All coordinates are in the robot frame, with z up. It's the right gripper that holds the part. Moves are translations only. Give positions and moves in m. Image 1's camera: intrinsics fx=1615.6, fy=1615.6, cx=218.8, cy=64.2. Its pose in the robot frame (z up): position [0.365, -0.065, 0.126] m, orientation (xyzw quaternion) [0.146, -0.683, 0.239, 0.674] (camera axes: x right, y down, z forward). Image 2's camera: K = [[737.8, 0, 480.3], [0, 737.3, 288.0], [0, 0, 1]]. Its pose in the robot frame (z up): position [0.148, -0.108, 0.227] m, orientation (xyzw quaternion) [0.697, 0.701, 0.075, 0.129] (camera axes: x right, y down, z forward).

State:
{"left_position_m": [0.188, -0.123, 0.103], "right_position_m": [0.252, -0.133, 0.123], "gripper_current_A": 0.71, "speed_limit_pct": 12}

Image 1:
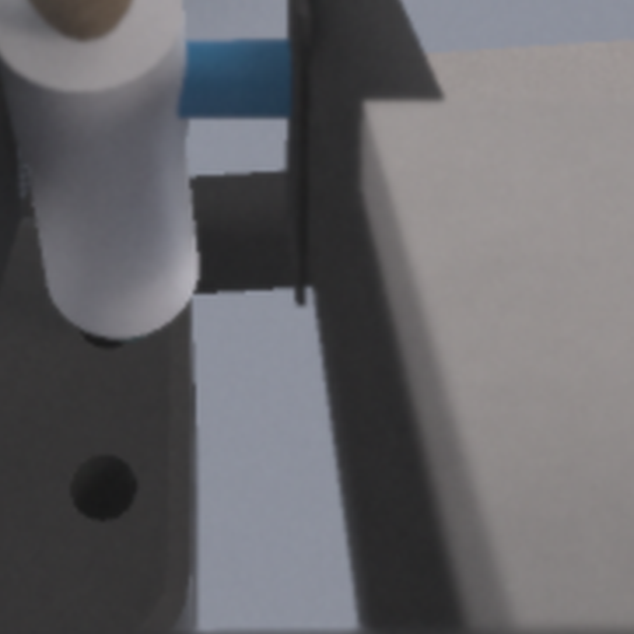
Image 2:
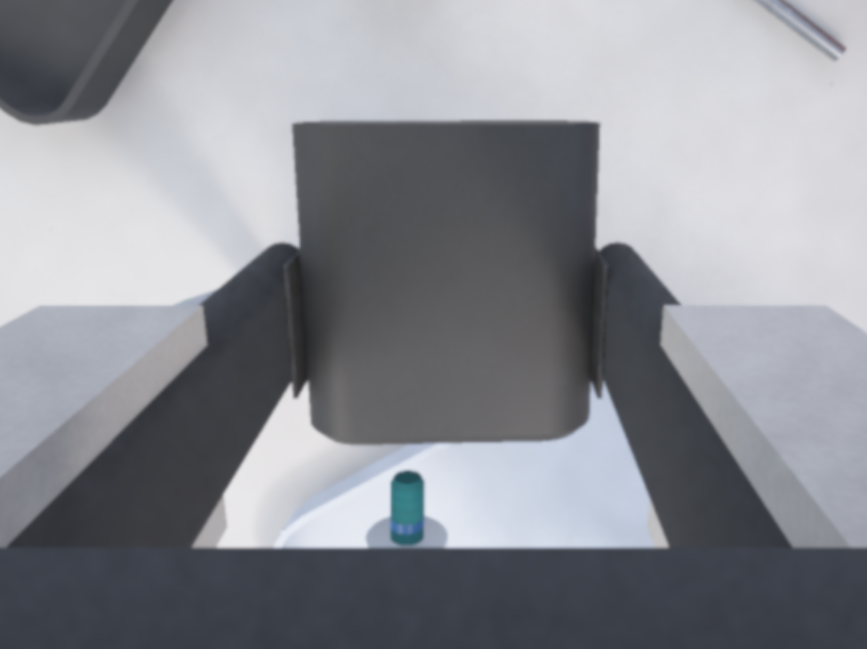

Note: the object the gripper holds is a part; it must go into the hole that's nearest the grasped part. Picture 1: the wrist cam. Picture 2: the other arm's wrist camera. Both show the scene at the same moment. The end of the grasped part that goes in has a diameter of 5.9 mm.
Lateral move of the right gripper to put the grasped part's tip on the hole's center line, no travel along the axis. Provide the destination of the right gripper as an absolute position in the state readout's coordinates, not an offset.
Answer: [0.252, -0.137, 0.121]
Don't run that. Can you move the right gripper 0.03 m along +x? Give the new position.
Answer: [0.282, -0.133, 0.123]
